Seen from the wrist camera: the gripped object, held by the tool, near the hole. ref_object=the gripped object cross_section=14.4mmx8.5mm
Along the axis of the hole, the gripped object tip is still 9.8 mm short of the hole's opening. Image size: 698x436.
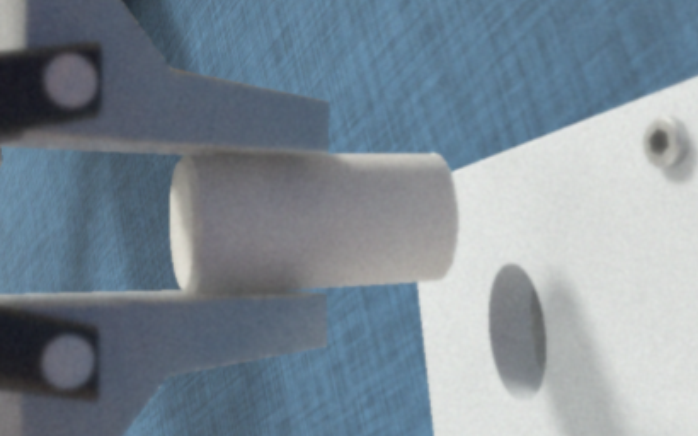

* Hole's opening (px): (516, 332)
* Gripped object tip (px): (442, 217)
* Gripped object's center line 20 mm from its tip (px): (280, 222)
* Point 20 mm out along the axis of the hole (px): (371, 341)
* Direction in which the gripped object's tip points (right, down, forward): [0.89, -0.03, 0.45]
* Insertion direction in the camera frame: [0.86, -0.01, 0.51]
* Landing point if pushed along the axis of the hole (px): (510, 217)
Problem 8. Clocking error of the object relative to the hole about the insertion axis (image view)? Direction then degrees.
CW 11.1 deg
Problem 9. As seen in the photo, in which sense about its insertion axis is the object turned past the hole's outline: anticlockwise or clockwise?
clockwise
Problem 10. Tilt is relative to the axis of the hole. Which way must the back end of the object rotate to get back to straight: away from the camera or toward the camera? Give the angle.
Toward the camera, 3.8°
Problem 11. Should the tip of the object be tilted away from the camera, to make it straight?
Yes
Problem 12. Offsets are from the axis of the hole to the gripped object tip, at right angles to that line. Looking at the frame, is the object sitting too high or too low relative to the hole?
Too high
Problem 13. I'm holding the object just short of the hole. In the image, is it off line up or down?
up
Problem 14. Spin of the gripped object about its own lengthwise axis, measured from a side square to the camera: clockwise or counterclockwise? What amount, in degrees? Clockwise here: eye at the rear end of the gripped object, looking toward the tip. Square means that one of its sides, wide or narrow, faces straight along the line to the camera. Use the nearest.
Clockwise, 1.0°
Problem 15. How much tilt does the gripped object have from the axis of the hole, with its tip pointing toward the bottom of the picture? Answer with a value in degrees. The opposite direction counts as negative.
-1.3
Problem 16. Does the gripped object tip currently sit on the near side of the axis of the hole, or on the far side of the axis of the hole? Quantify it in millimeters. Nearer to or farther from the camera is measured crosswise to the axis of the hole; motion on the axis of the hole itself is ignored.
0 mm
